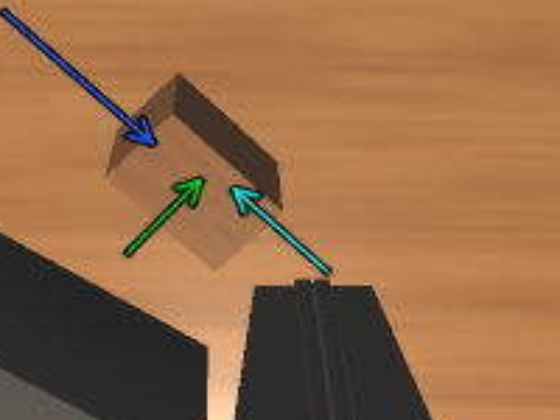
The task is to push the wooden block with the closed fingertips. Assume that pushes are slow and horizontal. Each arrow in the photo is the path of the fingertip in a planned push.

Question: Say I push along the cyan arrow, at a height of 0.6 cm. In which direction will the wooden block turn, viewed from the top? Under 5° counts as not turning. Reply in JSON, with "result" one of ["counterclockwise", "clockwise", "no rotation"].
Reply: {"result": "no rotation"}
